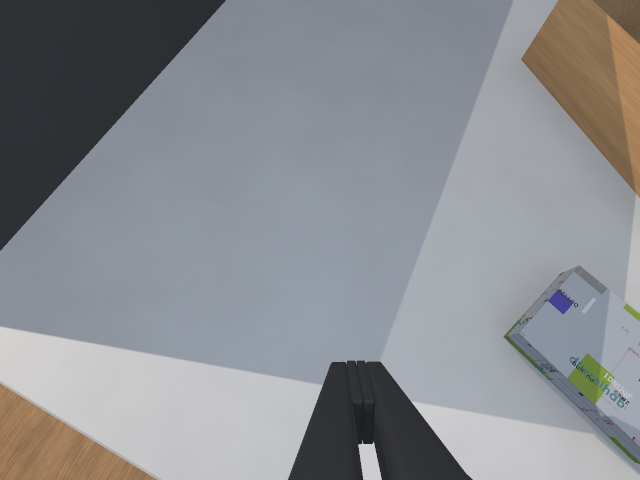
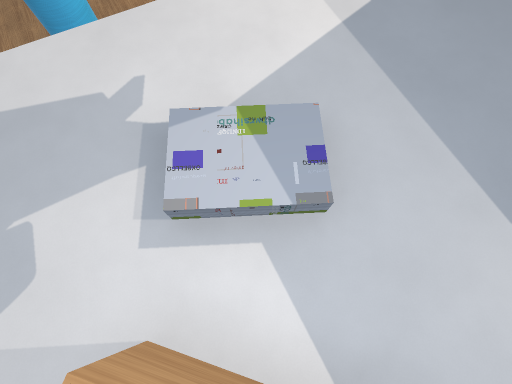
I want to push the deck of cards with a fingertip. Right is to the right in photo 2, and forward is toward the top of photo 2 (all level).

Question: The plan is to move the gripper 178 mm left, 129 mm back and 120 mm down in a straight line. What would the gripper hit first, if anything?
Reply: Nothing
